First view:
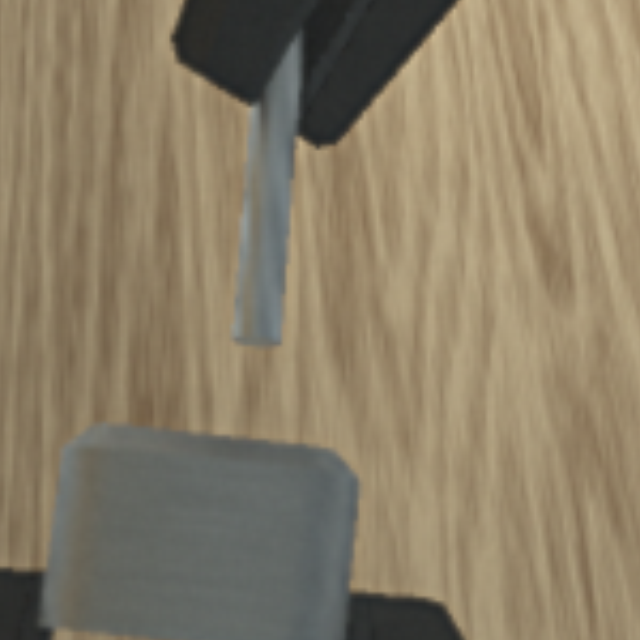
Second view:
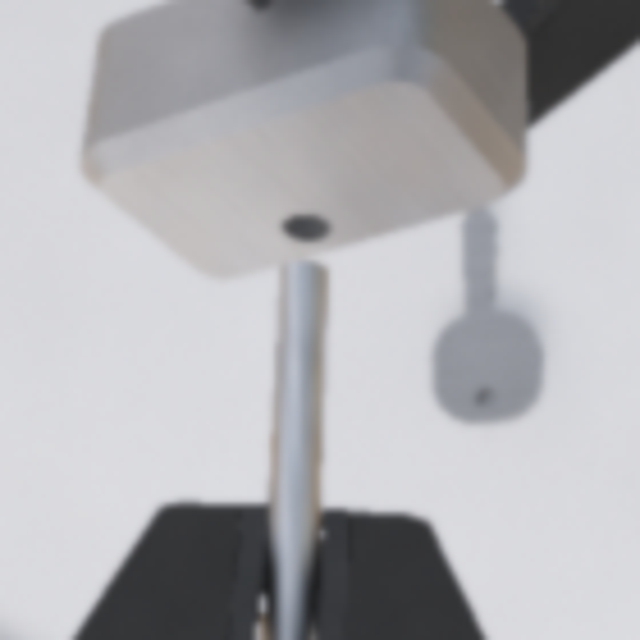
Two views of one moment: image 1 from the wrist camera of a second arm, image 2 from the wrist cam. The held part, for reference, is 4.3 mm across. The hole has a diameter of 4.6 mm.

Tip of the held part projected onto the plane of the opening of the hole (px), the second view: [310, 172]
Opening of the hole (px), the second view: [306, 228]
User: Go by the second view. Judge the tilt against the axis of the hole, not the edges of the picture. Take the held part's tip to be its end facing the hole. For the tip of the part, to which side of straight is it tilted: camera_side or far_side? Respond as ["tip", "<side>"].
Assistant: ["tip", "camera_side"]
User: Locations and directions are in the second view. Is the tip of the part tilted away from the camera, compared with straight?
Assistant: No
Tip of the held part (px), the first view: [256, 342]
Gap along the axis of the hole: 10.4 mm
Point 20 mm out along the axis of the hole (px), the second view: [295, 421]
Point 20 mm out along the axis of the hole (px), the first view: [190, 240]
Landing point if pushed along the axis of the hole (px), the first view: [242, 459]
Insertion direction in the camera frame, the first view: [-0.10, 0.98, -0.17]
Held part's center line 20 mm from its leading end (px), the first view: [273, 124]
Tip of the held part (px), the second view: [304, 272]
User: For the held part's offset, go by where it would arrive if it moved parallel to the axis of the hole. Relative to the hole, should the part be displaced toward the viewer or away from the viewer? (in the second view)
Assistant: Away from the viewer
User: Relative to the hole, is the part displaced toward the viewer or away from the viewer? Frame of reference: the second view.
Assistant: Toward the viewer
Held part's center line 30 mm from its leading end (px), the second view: [289, 614]
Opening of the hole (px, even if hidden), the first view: [163, 456]
